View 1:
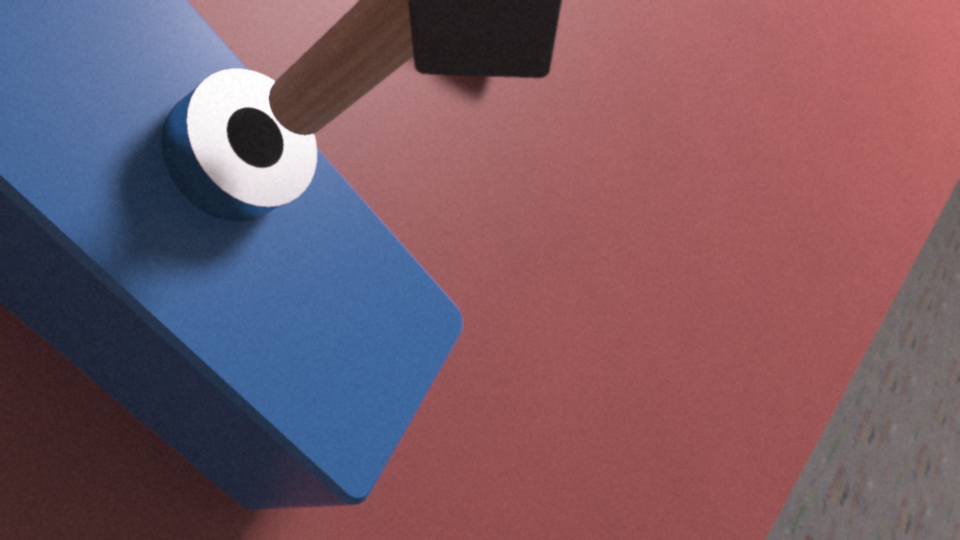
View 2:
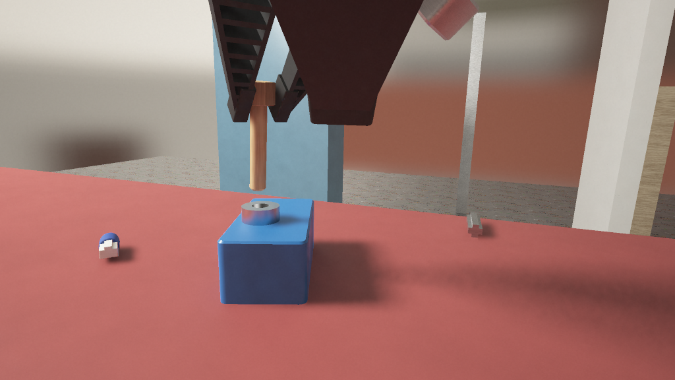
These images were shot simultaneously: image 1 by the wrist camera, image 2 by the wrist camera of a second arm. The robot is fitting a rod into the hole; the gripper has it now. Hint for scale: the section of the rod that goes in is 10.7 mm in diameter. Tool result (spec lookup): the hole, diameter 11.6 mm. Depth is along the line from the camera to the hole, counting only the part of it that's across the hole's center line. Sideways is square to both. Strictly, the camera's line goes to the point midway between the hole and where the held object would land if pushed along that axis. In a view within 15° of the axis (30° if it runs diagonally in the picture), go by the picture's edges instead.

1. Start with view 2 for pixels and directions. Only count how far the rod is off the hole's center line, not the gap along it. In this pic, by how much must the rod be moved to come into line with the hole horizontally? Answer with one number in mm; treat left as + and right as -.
-2 mm
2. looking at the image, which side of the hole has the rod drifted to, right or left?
left
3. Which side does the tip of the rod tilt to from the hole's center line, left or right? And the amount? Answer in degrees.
left, 2°
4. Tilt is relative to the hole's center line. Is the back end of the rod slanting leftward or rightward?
It slants rightward.
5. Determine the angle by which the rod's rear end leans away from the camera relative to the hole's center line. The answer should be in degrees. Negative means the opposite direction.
-5
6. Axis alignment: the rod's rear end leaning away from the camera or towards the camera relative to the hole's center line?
towards
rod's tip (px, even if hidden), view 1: (294, 108)
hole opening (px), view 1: (255, 137)
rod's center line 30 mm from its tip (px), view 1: (389, 25)
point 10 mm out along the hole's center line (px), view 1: (286, 117)
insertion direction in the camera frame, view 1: [-0.69, 0.23, 0.68]
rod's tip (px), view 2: (257, 189)
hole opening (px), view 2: (260, 205)
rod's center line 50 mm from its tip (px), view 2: (258, 113)
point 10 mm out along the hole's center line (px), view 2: (260, 191)
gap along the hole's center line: 11 mm
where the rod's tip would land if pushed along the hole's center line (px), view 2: (258, 205)
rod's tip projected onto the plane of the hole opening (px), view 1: (259, 131)
